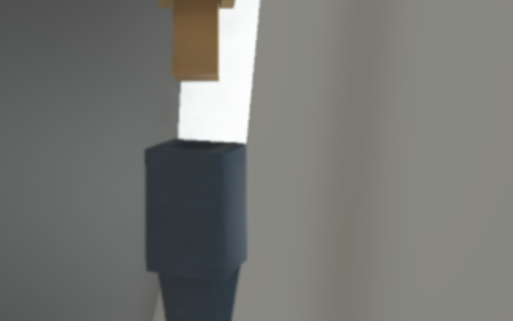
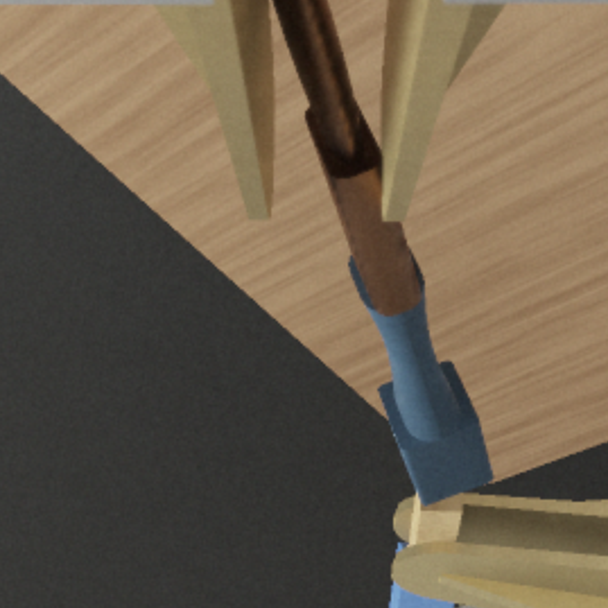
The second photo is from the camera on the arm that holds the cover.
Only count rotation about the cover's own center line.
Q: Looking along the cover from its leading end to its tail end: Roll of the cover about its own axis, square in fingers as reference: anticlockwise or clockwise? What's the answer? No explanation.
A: clockwise

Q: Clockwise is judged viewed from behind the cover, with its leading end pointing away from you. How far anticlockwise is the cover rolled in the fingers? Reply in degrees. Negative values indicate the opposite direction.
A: +17

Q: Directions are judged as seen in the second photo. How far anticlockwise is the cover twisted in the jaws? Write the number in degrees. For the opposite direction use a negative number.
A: +17
